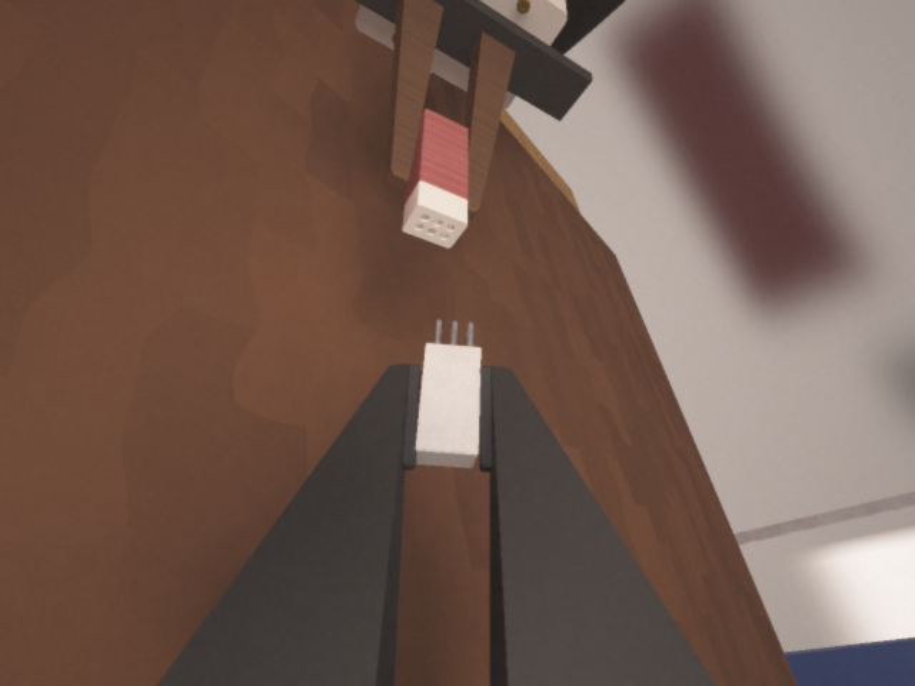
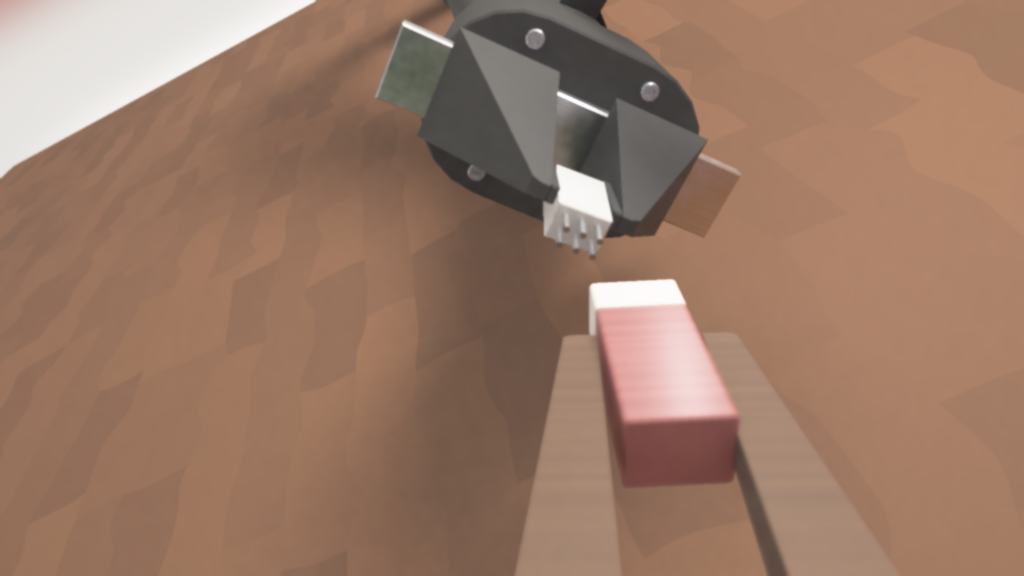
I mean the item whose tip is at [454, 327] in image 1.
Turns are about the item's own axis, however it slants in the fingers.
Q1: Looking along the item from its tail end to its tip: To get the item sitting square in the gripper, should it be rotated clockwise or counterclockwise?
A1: counterclockwise

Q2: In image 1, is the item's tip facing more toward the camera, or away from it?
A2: away

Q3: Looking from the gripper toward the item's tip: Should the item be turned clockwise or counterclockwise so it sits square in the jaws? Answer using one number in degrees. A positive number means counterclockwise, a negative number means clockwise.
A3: 3

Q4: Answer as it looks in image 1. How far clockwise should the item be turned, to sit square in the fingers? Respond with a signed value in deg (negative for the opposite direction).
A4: -3

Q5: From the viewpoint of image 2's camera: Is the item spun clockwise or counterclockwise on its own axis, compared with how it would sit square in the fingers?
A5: counterclockwise
